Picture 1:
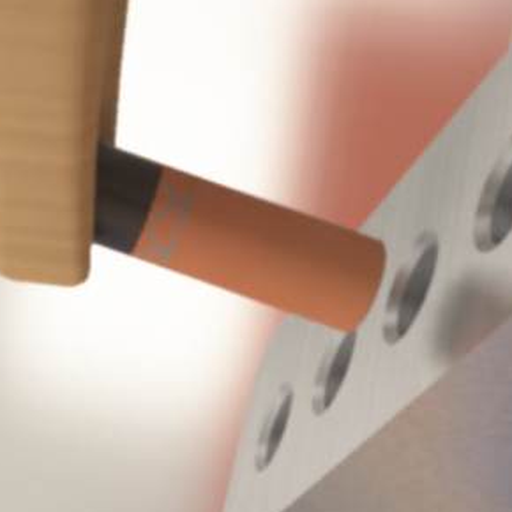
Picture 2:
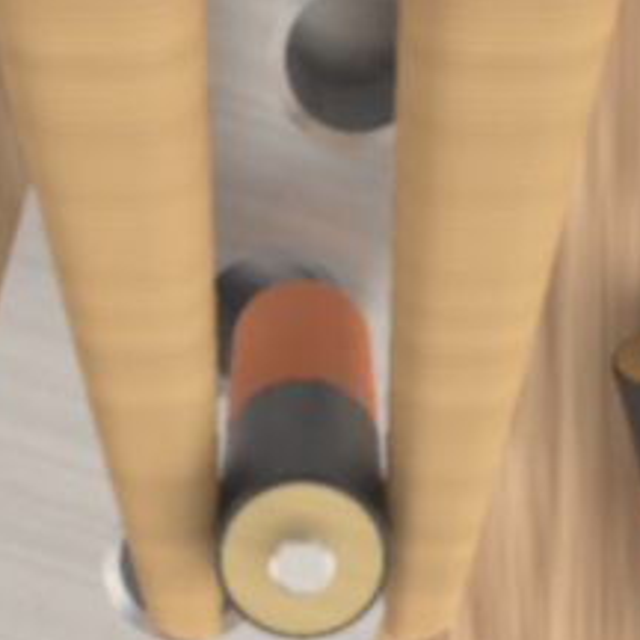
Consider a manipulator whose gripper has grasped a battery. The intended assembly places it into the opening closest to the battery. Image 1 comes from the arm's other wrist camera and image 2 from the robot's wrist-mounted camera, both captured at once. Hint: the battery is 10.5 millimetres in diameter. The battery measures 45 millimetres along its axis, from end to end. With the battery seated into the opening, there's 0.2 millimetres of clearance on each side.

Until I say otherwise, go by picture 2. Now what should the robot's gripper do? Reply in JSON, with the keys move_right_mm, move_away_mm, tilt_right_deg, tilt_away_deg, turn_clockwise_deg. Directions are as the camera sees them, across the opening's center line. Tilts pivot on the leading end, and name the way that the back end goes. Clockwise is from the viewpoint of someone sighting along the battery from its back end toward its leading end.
{"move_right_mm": -2.7, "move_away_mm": 0.2, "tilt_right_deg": 0, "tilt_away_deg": 0, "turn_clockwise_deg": 0}
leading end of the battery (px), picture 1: [366, 287]
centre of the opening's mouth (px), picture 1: [409, 286]
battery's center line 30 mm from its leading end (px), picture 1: [100, 194]
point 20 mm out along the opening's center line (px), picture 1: [236, 225]
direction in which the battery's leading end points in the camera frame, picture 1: [0.94, 0.33, 0.06]
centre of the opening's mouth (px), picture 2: [266, 328]
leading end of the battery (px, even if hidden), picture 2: [302, 345]
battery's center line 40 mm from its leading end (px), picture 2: [302, 535]
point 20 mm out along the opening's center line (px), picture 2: [262, 408]
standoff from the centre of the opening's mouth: 5.0 mm
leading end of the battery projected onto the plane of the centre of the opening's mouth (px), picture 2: [302, 327]
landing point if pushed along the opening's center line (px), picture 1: [410, 303]
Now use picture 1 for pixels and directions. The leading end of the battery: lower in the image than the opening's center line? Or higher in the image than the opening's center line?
lower
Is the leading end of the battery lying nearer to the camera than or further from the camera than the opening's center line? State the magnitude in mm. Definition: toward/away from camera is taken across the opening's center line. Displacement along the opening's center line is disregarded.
nearer, 2.2 mm
